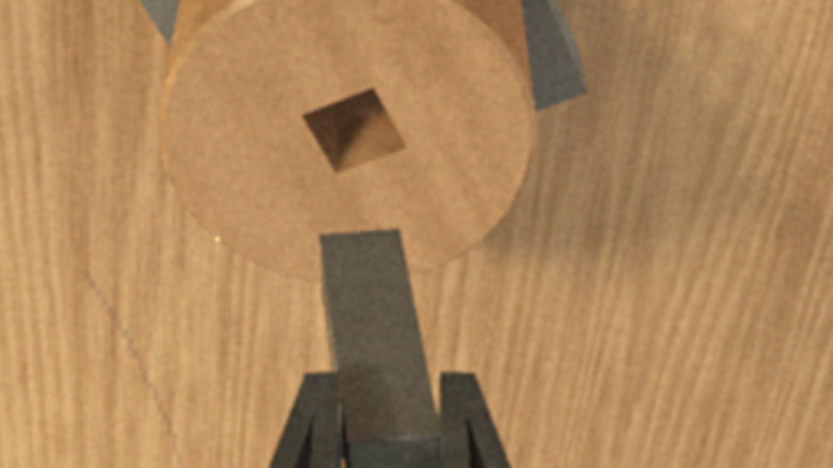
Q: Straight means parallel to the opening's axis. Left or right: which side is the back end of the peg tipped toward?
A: Right

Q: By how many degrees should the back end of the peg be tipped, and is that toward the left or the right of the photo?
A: 7°, toward the left.

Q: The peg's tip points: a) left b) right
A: a

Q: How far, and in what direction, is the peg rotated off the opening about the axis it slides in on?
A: 25 degrees clockwise

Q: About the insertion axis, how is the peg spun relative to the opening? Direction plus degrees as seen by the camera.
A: CW 25°

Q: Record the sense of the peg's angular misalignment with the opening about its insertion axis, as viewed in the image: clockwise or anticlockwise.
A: clockwise

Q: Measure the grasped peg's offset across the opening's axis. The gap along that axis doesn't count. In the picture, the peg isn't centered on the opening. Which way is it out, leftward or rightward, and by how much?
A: Rightward, 0.9 mm

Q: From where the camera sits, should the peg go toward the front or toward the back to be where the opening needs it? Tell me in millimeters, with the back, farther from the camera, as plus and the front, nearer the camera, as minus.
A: +3.3 mm

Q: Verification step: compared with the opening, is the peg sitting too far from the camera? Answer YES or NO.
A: NO
